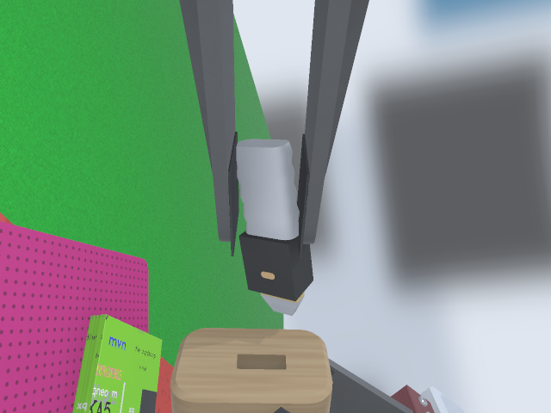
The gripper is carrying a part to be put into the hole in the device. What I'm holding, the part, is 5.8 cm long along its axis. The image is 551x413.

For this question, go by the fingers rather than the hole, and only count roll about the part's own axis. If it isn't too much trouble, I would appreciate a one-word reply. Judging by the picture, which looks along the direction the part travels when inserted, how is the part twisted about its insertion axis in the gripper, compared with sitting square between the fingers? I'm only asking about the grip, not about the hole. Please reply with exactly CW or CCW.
CW
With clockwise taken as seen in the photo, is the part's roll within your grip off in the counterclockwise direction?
No
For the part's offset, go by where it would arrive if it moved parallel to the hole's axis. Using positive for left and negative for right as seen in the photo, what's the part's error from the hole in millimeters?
-7 mm
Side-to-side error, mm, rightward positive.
7 mm
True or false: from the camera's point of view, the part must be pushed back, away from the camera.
False
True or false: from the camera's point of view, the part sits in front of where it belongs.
False
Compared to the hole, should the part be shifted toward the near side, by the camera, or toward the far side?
Toward the near side, 15 mm.
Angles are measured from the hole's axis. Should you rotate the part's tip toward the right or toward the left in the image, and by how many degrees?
Toward the left, 10°
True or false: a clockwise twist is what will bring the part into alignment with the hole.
False
